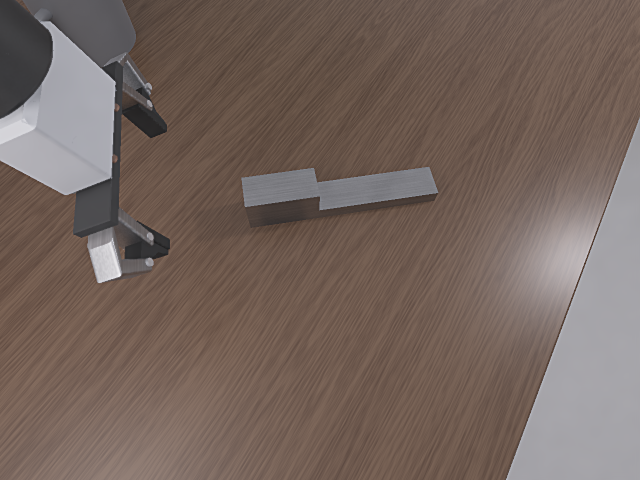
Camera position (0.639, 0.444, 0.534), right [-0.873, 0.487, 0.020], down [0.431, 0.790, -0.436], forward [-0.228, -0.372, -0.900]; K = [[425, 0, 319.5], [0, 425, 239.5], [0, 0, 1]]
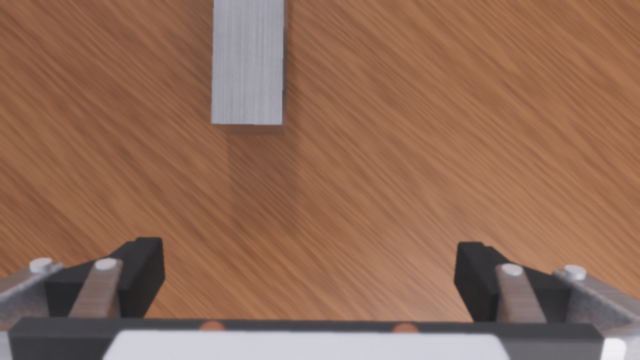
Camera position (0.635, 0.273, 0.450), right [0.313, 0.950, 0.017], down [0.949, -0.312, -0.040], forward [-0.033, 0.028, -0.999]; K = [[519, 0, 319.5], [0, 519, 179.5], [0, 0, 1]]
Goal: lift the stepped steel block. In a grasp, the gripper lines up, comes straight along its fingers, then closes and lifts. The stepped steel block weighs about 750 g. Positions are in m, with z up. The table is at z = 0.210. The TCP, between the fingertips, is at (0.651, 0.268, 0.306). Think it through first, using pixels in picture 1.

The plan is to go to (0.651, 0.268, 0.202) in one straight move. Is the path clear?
Path of the gripper's tip: (159, 185) to (198, 252)
Height above the table: 0.096 m to -0.008 m
After 0.095 m, a finger hits the table at (187, 208).
Answer: No.
